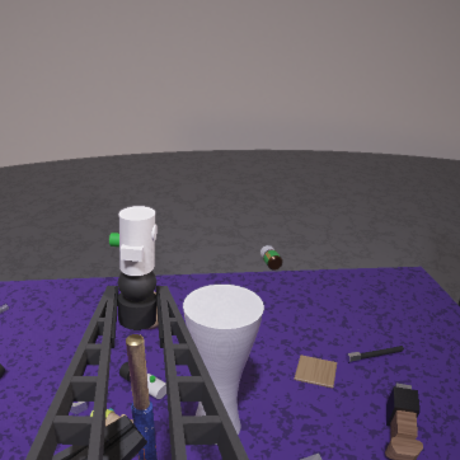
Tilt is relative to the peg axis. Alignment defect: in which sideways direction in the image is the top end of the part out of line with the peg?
Right

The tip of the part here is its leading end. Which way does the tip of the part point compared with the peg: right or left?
Left

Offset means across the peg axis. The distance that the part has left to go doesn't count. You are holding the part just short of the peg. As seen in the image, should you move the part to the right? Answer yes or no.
No

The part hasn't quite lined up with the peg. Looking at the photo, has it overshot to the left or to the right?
It has overshot to the right.

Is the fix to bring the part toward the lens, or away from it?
Toward the lens, 3 mm.
